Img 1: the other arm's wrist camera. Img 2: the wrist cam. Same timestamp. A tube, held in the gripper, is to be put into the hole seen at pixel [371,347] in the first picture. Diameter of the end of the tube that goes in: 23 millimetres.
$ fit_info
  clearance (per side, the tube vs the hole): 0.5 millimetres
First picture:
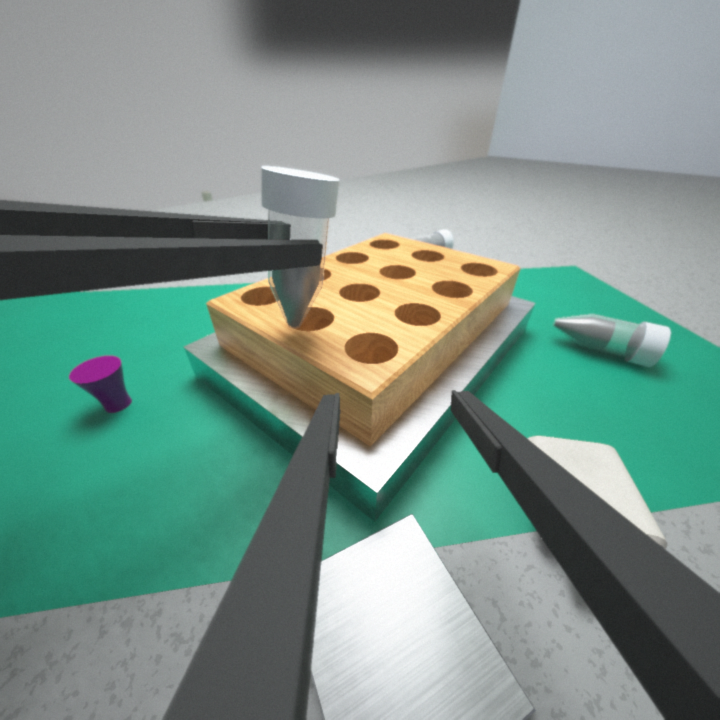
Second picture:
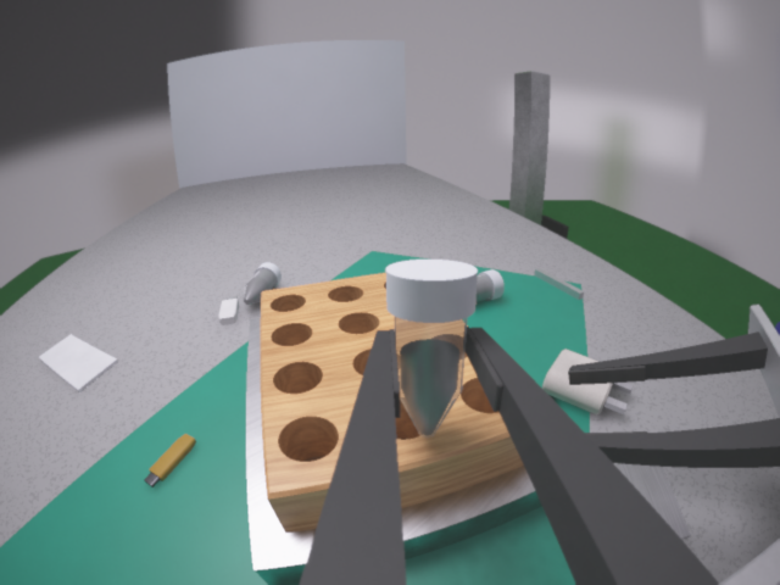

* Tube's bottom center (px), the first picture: (293, 325)
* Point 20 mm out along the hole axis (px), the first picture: (372, 307)
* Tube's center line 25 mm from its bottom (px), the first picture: (296, 273)
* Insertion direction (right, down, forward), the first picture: [-0.01, 0.79, 0.61]
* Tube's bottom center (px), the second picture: (426, 433)
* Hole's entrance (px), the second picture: (487, 394)
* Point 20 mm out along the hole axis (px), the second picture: (494, 357)
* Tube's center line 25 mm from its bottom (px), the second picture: (429, 375)
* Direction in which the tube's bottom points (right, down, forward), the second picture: [0.02, 0.96, 0.29]
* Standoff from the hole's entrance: 4.0 mm
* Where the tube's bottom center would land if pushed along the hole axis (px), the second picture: (426, 439)
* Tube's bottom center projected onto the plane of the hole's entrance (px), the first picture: (294, 333)

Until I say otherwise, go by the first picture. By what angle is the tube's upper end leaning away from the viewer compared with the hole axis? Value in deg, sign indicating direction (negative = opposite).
4

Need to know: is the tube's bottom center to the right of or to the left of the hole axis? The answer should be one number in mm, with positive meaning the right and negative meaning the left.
-34.6

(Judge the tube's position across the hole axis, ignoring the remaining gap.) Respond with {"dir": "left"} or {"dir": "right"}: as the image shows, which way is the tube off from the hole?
{"dir": "left"}

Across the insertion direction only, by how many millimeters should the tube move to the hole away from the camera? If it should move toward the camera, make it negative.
-14.5 mm

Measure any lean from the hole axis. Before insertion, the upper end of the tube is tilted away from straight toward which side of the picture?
Right

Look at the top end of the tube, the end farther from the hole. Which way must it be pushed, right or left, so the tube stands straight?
Left

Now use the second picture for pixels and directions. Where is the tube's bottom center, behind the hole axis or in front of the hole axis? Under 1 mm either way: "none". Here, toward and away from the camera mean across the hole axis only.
In front

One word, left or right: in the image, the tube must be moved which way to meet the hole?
right
